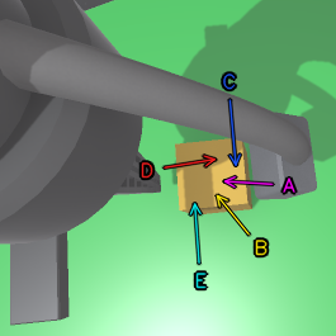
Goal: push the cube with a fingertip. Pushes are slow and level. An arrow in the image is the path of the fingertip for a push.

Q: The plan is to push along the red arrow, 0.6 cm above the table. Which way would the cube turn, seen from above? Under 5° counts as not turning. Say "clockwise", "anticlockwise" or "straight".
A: clockwise

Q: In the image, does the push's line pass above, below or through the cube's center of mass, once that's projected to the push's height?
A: Above it

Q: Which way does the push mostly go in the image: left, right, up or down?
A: right
